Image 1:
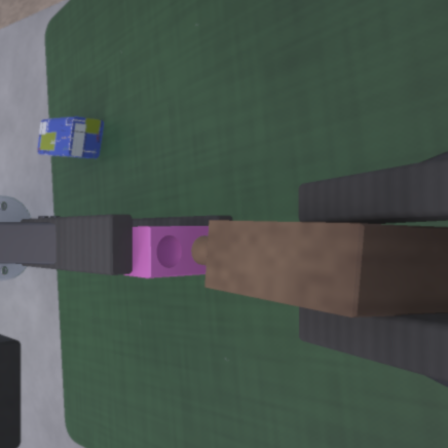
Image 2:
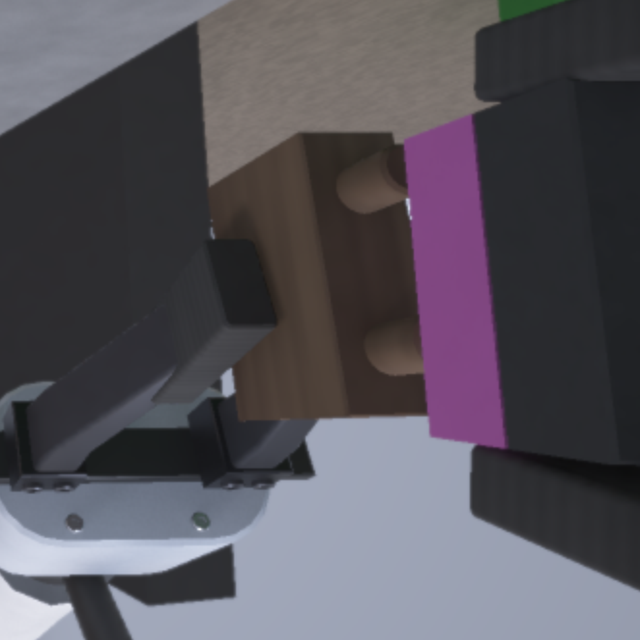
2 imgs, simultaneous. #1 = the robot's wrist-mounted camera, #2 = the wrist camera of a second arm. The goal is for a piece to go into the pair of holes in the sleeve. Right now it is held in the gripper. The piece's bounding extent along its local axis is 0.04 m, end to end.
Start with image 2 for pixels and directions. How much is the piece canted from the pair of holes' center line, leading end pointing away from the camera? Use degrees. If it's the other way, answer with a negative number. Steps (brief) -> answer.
Leading end at [426, 251]
30 mm back along its center line: [294, 290]
If it were straight, that would be at [300, 273]
The difference has a component of 10.7 px closer to the camera
At about 5.82 px/mm, that's 10.7 / 5.82 = 1.8 mm
Its tail end leans asin(1.8 / 30) = 3° that way, so its leading end points farther from the camera
Answer: +3
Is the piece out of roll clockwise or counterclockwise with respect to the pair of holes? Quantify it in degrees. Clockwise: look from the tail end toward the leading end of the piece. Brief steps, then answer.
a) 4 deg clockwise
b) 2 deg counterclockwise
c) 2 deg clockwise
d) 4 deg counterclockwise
Across its leading end, its midline runs from [404, 142] to [450, 368]
Matched to the pair of holes, that would run from [408, 142] to [446, 368]
So it's rolled about 2° clockwise
Answer: c
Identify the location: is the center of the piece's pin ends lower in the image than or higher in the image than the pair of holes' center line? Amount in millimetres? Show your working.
Leading end at [426, 251], pair of holes at [467, 285]
Gap along the axis ≈ 6.5 mm
Pushed straight in, it lands at [463, 245]
Its miss has a component of 40.2 px up in the image
Scale that way ≈ 8.14 px/mm
Offset = 40.2 / 8.14 = 4.9 mm
Answer: 4.9 mm higher
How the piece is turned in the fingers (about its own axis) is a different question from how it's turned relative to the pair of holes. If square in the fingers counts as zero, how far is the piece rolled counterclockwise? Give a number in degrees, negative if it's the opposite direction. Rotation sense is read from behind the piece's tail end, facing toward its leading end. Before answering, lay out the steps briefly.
Across its leading end, its midline runs from [404, 142] to [450, 368]
Square in the fingers, that would run from [404, 142] to [449, 368]
So it's rolled about 0°
Answer: 0
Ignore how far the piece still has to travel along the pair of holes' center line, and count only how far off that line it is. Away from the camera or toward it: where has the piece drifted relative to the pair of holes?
Away from it
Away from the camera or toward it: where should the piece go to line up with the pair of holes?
Toward it
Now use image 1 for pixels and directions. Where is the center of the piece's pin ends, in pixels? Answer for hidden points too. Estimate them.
[238, 250]
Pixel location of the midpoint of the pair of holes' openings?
[202, 250]
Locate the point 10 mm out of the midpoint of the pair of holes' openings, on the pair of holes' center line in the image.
[238, 251]
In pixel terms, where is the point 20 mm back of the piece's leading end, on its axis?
[321, 258]
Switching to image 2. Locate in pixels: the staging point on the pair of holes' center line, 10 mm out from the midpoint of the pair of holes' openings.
[411, 291]
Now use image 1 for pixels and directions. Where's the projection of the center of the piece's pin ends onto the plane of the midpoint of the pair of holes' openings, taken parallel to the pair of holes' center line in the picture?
[215, 249]
